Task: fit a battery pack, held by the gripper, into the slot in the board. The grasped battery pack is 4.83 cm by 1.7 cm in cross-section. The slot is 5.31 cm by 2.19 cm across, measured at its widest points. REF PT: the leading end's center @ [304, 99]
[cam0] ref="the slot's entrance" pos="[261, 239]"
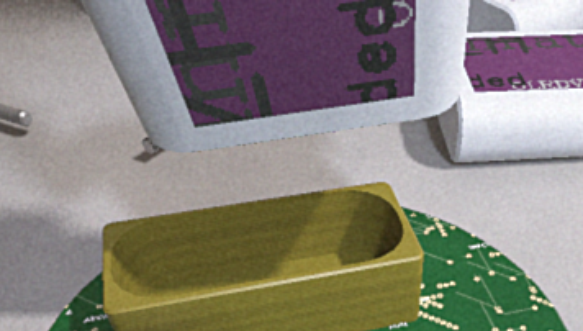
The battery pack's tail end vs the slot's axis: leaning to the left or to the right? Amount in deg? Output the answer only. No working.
5° left

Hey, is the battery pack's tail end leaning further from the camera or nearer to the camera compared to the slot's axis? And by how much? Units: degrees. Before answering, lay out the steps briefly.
If it were straight, the battery pack would be seen about 63° from end-on
It's seen about 51° from end-on
Its tail end leans 63 - 51 = 12° nearer to the camera, so its leading end points further from the camera
Final answer: 12° nearer

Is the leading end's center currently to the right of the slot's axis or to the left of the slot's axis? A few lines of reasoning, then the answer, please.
Leading end at [304, 99], slot at [261, 239]
Gap along the axis ≈ 24.9 mm
Pushed straight in, it lands at [316, 231]
Its miss has a component of 56.0 px to the right
Scale that way ≈ 5.44 px/mm
Offset = 56.0 / 5.44 = 10.3 mm
Final answer: Right

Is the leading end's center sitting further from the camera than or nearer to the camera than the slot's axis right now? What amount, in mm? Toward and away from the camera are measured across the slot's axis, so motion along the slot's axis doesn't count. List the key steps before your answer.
Leading end at [304, 99], slot at [261, 239]
Gap along the axis ≈ 24.9 mm
Pushed straight in, it lands at [316, 231]
Its miss has a component of 1.8 px further from the camera
Scale that way ≈ 3.43 px/mm
Offset = 1.8 / 3.43 = 0.5 mm
Final answer: 0.5 mm further

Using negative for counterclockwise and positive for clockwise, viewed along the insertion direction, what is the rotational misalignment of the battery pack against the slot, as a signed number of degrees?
+6°
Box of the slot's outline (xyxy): [110, 190, 402, 296]
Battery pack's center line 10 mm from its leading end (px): [293, 38]
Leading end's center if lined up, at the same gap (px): [236, 106]
